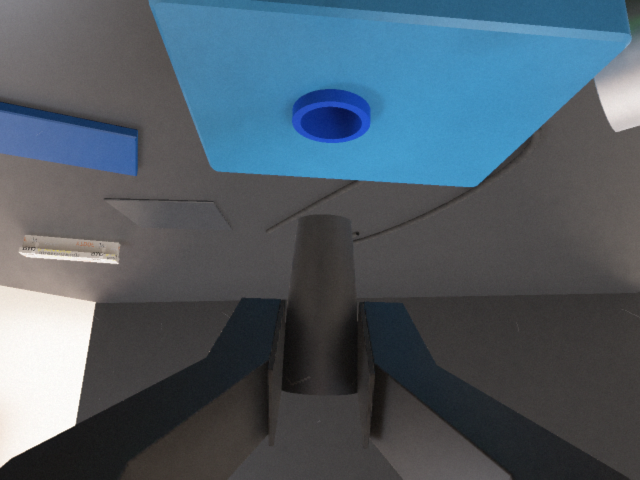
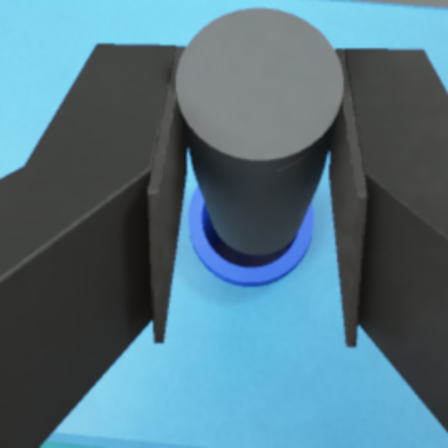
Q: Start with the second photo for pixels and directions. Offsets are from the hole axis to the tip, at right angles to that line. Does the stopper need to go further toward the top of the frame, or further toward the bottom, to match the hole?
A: Further toward the top
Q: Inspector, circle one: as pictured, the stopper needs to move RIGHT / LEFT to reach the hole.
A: Left
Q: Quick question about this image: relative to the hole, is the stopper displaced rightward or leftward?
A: It's displaced rightward.
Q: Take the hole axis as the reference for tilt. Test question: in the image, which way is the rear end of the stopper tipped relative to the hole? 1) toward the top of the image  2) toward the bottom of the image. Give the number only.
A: 1
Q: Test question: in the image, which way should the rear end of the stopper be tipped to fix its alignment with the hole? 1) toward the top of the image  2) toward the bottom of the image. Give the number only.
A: 2
